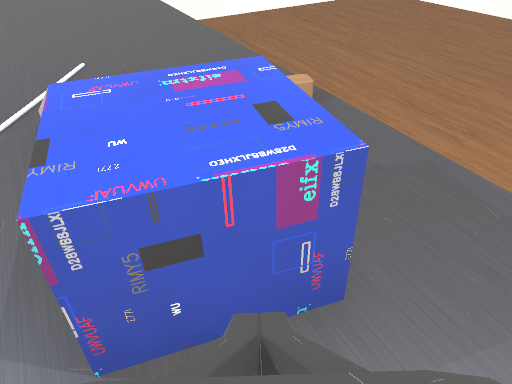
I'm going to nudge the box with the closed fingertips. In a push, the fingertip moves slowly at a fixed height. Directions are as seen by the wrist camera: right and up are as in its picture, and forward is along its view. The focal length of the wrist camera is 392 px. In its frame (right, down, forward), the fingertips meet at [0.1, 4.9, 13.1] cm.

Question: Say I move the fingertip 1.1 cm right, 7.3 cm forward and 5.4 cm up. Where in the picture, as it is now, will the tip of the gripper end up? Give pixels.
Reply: [278, 181]

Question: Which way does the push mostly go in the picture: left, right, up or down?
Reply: up

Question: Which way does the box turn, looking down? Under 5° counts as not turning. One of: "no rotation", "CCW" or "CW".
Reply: CCW

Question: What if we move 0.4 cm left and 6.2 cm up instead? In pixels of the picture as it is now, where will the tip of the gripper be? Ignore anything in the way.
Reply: [247, 153]

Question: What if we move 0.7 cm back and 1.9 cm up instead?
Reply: [260, 285]

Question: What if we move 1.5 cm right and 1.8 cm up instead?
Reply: [306, 283]

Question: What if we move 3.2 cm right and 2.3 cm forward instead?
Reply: [342, 316]
